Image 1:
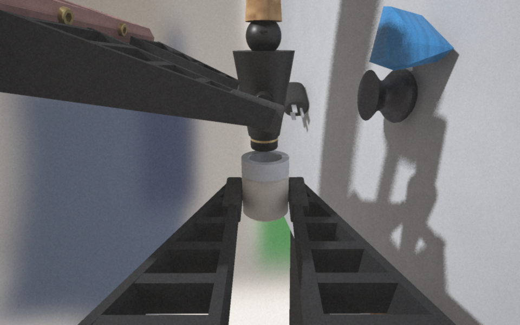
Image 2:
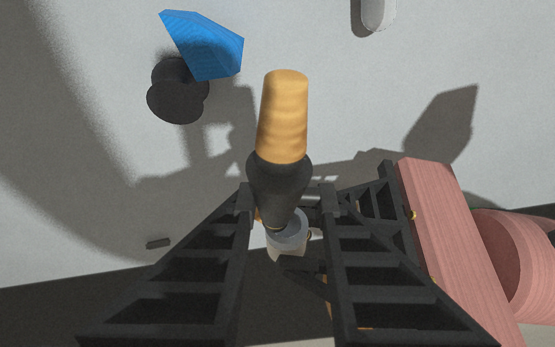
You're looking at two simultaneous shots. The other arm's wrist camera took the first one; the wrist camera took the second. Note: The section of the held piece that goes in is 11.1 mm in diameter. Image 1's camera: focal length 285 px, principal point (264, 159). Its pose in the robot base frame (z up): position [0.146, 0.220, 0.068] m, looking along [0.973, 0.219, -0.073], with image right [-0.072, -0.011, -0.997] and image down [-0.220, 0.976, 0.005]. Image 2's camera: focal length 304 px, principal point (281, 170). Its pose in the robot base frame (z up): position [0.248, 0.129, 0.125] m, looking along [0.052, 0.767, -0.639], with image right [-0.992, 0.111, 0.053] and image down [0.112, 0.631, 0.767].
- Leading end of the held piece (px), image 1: (264, 147)
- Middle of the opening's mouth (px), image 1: (265, 156)
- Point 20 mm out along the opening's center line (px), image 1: (265, 105)
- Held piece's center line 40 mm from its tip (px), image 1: (263, 40)
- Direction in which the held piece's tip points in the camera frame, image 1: [0.01, 0.93, 0.38]
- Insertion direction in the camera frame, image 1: [0.01, 0.95, 0.32]
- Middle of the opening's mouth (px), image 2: (286, 223)
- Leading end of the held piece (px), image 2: (275, 221)
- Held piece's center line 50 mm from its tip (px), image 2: (281, 138)
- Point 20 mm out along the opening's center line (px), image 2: (286, 198)
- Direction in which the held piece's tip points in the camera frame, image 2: [-0.06, 0.62, 0.78]
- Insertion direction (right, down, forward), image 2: [0.01, 0.62, 0.78]
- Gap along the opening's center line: 2.6 mm
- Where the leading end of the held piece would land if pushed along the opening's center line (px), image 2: (275, 224)
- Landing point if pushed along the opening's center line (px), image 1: (264, 153)
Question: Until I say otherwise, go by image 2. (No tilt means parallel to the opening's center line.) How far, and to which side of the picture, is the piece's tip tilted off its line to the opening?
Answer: 4° to the left
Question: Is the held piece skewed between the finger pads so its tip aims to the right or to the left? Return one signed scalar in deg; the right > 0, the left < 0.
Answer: -4
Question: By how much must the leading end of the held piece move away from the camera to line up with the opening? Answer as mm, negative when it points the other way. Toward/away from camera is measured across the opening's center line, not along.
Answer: 0.2
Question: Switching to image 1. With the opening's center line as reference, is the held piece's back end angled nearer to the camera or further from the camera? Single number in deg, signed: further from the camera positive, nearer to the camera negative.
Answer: -4
